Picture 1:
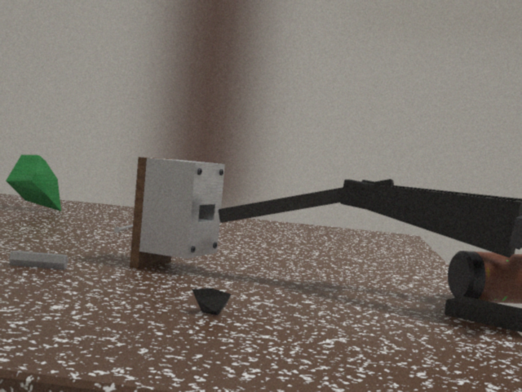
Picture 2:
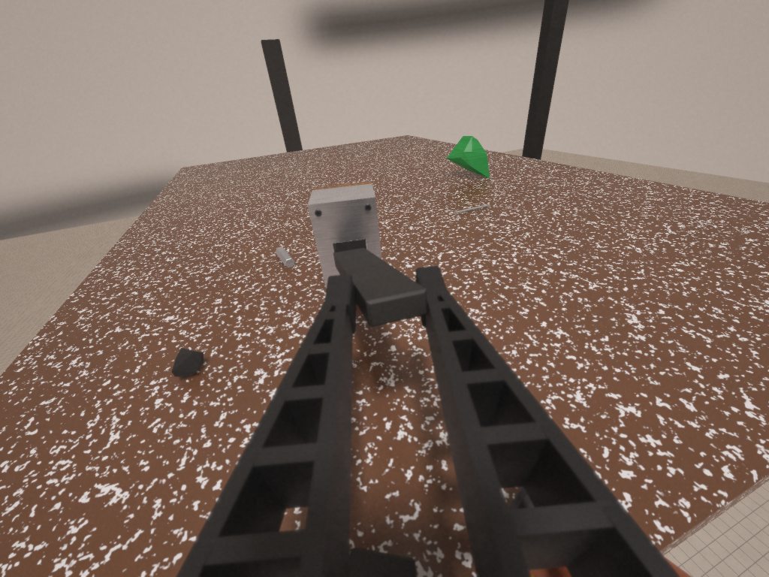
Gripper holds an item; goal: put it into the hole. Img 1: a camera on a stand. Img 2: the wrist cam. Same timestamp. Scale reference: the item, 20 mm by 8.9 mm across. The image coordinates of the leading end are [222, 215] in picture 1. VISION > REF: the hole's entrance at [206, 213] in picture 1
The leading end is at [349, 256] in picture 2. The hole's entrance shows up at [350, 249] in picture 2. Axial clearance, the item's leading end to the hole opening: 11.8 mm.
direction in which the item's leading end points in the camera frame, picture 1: [-0.96, 0.17, 0.22]
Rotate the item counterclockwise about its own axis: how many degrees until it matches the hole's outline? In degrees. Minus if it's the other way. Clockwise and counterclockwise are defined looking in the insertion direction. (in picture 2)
0.0
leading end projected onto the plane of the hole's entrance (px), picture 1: [206, 213]
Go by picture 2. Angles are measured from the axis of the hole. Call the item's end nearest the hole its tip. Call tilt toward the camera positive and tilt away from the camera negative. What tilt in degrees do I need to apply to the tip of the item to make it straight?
+16.7°
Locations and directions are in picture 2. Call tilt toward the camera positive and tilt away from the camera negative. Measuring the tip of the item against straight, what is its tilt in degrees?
-16.7°
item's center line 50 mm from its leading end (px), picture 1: [298, 202]
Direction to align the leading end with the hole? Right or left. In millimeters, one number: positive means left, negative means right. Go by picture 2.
-0.6
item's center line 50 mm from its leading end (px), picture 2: [364, 272]
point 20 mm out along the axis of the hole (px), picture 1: [234, 216]
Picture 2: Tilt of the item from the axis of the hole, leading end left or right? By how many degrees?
left, 8.0 deg
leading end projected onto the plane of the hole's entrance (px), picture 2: [349, 249]
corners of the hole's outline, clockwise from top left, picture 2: [332, 243], [365, 239], [367, 254], [335, 258]
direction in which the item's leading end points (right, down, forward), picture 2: [-0.25, -0.27, 0.93]
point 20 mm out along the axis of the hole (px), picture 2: [350, 262]
